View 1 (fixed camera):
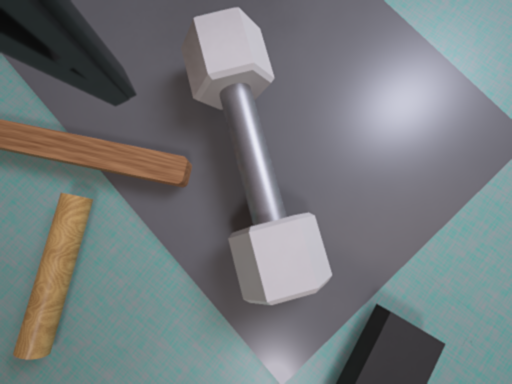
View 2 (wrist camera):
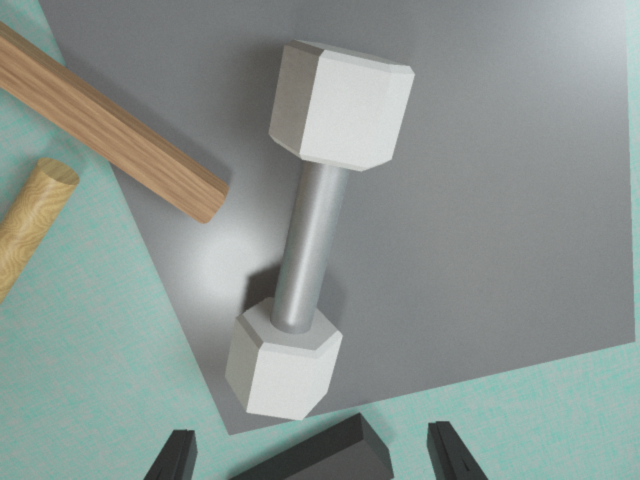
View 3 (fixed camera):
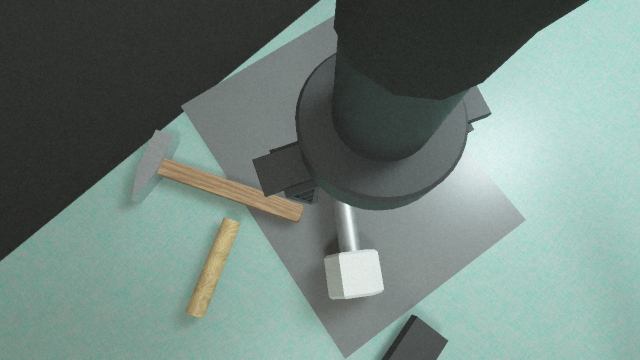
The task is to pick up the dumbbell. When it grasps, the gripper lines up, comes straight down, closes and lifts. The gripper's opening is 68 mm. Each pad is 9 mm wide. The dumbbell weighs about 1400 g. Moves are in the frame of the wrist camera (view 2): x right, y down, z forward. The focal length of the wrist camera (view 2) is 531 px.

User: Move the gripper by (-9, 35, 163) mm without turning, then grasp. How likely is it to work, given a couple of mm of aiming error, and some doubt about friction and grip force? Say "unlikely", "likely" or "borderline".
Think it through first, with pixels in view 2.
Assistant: Open fingertips: (244, 397) and (357, 393)
Their height above the table: 28 mm
Way in: clear.
The fingers overlap it by 25 mm from their tips.
They meet a corner or a slope.
That's too steep for friction to hold.
Answer: unlikely
